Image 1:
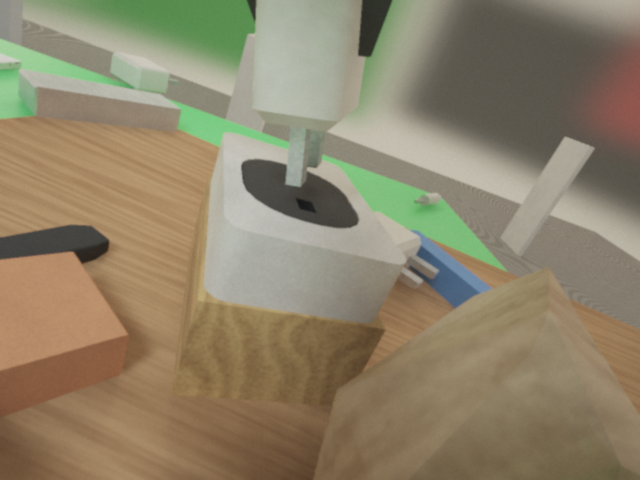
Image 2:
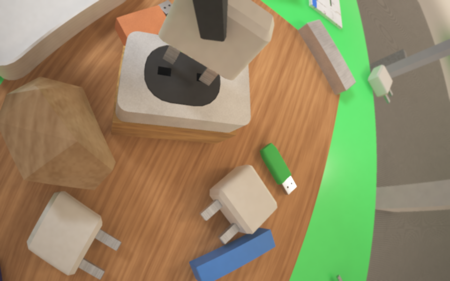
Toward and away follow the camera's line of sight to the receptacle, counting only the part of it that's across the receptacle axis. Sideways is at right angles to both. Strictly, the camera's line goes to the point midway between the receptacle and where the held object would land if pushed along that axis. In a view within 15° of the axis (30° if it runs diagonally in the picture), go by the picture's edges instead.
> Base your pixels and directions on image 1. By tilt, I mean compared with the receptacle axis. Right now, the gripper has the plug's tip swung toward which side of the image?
Right
